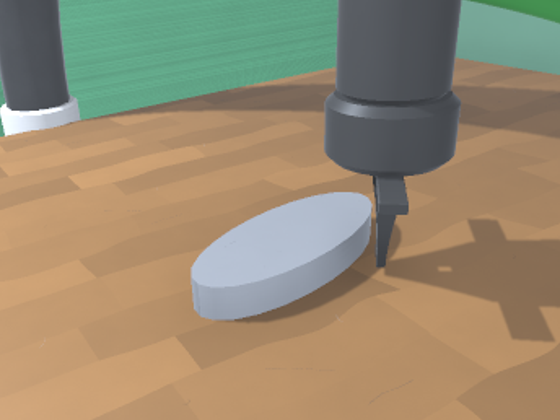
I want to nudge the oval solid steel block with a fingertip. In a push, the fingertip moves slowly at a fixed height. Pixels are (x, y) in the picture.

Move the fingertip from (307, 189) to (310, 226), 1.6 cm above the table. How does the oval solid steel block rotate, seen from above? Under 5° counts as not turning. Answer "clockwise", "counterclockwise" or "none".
clockwise
